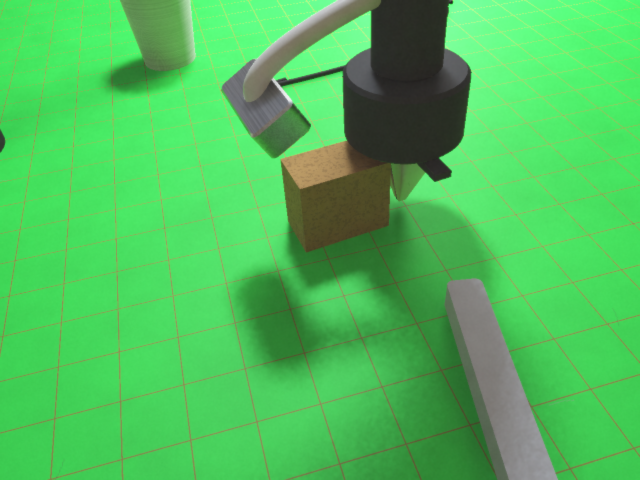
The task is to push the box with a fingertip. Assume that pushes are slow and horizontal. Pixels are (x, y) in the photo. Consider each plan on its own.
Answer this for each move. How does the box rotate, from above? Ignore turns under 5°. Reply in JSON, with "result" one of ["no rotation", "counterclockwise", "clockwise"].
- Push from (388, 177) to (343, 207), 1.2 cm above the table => {"result": "no rotation"}
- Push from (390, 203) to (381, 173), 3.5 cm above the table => {"result": "counterclockwise"}
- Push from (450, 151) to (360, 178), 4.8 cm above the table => {"result": "clockwise"}
